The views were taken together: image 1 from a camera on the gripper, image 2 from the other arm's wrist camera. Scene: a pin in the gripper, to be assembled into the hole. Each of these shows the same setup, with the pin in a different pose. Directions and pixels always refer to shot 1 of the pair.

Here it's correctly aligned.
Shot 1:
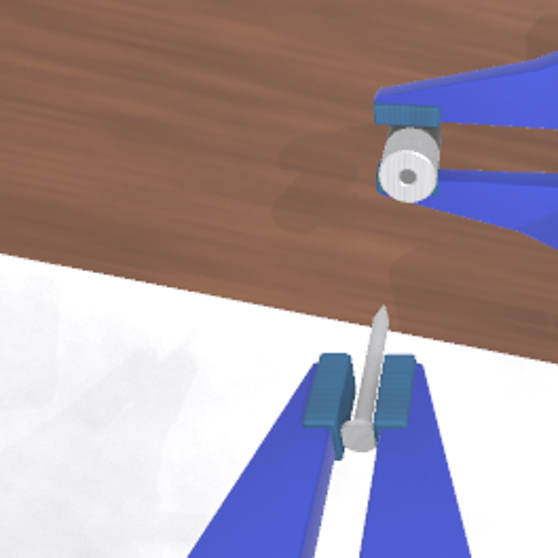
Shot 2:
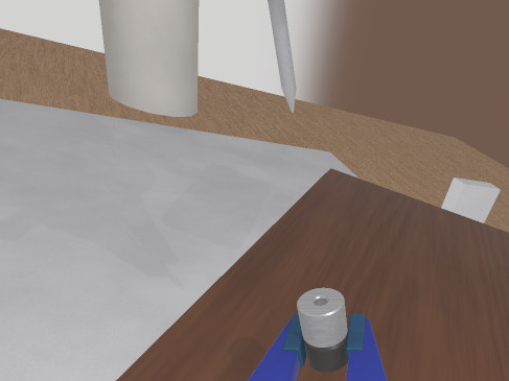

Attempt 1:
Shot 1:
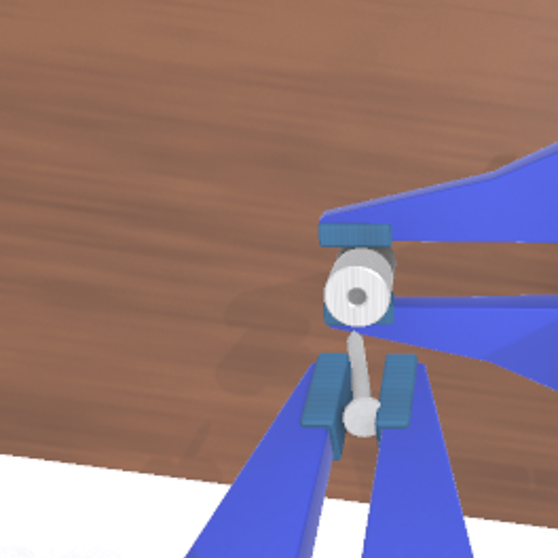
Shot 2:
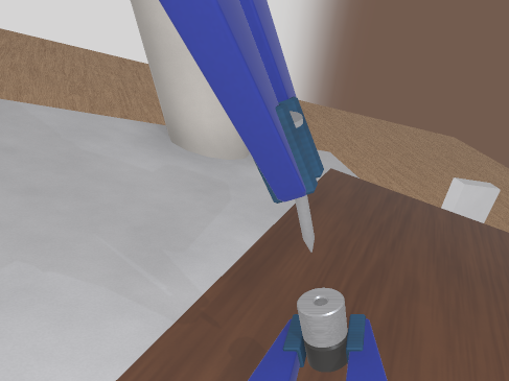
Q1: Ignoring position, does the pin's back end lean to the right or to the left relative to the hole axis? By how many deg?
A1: 9° right

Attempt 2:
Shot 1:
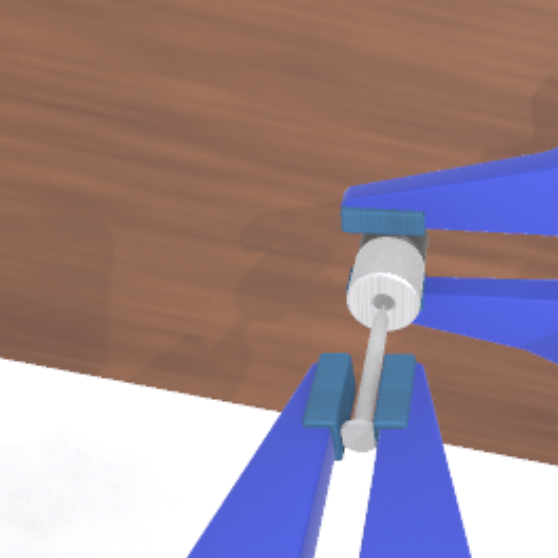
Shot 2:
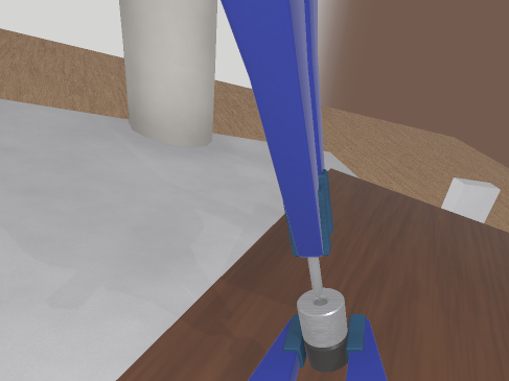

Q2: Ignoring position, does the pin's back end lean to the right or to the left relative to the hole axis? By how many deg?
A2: 0°

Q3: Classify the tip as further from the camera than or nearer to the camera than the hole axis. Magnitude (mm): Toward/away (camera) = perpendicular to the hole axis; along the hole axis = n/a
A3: 0.3 mm further
